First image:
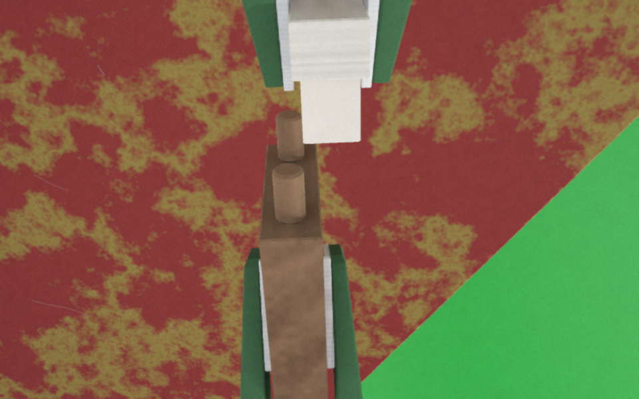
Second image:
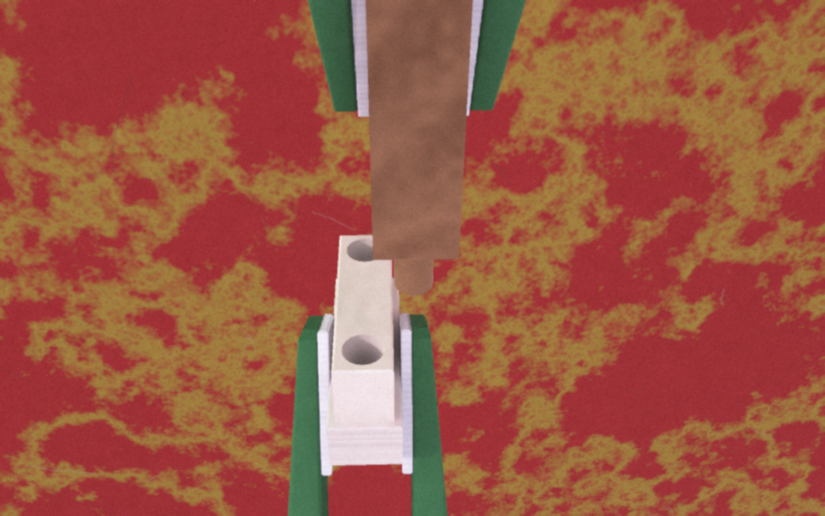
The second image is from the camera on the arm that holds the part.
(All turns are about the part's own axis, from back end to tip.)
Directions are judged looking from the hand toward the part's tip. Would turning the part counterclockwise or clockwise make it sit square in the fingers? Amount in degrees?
0 degrees
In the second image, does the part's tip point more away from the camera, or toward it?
Away
